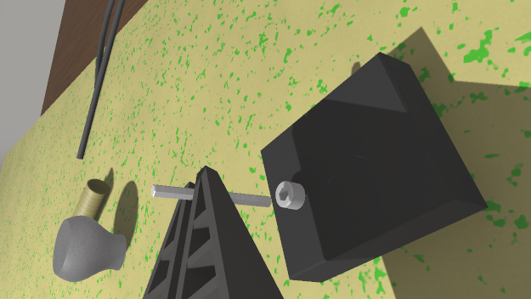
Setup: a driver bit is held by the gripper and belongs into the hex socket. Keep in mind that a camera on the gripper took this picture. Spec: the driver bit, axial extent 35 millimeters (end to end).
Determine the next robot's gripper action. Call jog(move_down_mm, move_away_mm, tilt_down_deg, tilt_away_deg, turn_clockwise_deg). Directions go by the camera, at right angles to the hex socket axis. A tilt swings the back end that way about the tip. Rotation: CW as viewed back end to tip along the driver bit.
jog(-3.0, 0.7, -4, -7, -5)
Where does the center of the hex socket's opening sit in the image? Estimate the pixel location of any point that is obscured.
(283,193)
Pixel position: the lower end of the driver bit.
(268,201)
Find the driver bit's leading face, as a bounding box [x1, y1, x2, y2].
[266, 196, 271, 207]
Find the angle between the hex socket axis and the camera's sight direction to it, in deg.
50°
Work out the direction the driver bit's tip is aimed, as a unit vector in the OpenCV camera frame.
[0.93, 0.17, 0.33]
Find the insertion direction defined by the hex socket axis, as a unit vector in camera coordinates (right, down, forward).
[0.86, 0.26, 0.43]
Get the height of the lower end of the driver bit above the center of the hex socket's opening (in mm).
5 mm
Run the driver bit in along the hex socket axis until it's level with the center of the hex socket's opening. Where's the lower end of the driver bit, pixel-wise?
(283,204)
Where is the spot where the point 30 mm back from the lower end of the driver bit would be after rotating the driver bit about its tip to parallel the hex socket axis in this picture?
(178,185)
